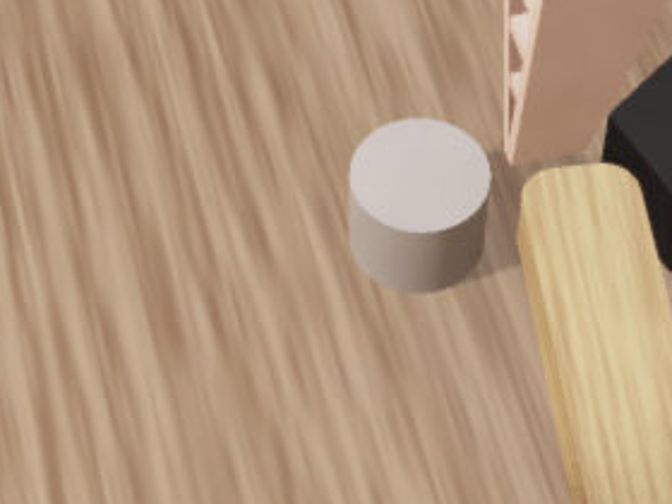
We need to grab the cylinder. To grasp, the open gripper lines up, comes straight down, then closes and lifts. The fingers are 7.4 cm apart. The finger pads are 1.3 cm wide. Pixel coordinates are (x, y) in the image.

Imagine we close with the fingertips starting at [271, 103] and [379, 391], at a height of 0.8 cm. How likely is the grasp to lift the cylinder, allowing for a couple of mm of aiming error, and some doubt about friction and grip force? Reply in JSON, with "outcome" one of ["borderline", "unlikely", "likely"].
{"outcome": "unlikely"}
